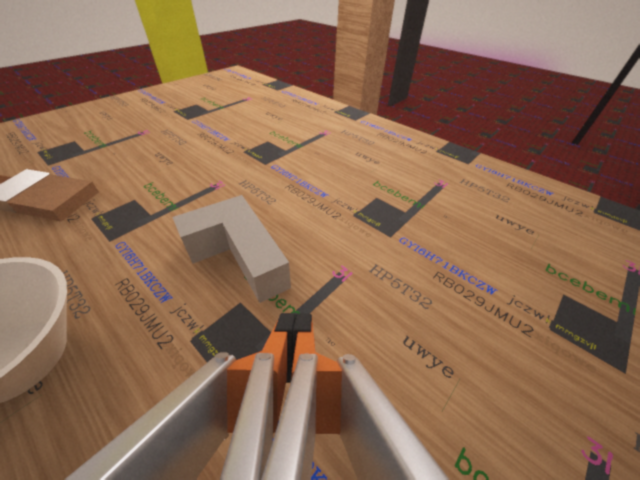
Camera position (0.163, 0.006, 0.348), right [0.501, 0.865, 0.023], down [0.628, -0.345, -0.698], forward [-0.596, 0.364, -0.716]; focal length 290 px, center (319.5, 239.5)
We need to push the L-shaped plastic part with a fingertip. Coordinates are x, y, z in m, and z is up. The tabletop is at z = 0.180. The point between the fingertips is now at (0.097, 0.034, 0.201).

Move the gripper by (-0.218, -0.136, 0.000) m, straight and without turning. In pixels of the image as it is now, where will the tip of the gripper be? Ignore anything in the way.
(24, 192)

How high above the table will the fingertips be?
0.021 m

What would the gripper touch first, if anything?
The bowl

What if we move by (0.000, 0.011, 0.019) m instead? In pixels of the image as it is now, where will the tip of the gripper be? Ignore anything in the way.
(313, 308)

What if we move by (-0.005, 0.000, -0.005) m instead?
(292, 333)
